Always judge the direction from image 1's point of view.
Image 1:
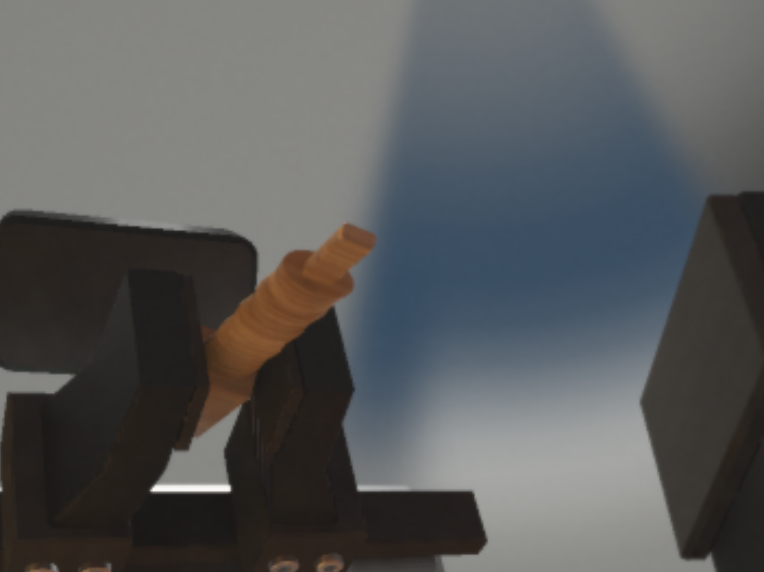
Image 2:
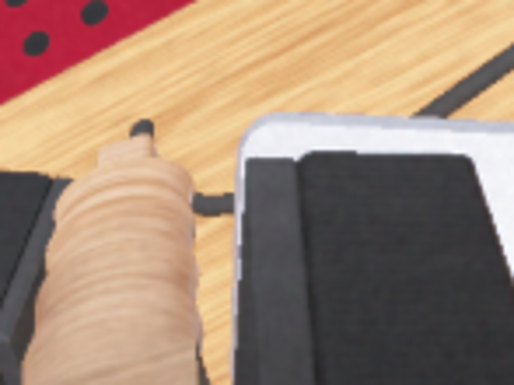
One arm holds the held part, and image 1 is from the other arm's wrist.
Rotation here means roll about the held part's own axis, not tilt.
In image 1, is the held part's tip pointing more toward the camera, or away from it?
toward
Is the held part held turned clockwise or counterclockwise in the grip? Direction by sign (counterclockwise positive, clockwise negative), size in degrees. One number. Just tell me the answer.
-18
